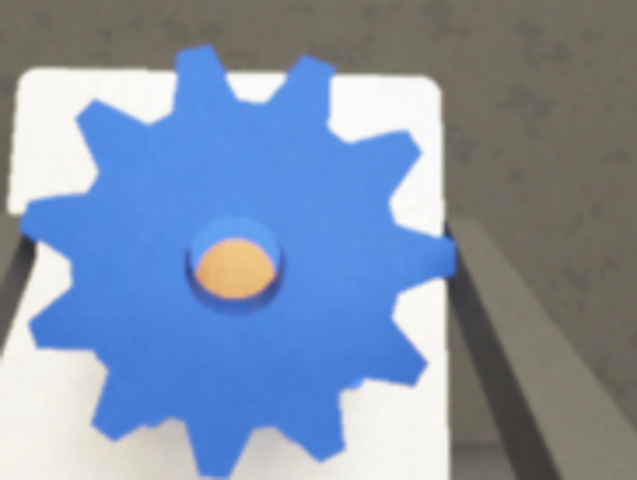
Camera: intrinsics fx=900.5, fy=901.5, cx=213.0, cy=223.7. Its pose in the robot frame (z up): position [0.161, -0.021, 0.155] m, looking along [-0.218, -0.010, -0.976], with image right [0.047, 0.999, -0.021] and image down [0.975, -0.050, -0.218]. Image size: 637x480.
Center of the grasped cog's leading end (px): (234, 253)
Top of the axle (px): (235, 278)
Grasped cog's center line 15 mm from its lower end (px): (235, 266)
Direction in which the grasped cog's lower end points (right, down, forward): [0.02, -0.08, 1.00]

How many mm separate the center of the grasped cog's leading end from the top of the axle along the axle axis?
Hard to tell from nearly end-on: roughly 9 to 25 mm. A look from the side would help.
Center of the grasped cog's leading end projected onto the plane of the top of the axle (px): (234, 267)
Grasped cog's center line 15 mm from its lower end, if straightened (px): (234, 233)

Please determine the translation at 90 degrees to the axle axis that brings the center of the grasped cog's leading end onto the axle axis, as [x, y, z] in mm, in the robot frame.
[1.8, 0.0, 0.0]

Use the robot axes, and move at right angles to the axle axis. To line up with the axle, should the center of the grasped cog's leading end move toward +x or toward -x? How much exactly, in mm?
+x, 1.8 mm

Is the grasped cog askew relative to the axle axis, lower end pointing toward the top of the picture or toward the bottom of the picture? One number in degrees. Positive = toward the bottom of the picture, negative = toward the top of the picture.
-17

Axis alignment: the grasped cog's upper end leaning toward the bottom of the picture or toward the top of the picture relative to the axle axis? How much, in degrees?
Down, 17°

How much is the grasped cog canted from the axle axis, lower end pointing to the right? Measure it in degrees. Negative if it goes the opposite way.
0

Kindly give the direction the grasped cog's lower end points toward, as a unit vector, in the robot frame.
[-0.29, 0.01, -0.96]

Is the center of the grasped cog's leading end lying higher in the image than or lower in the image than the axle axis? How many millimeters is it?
Higher, 1.8 mm
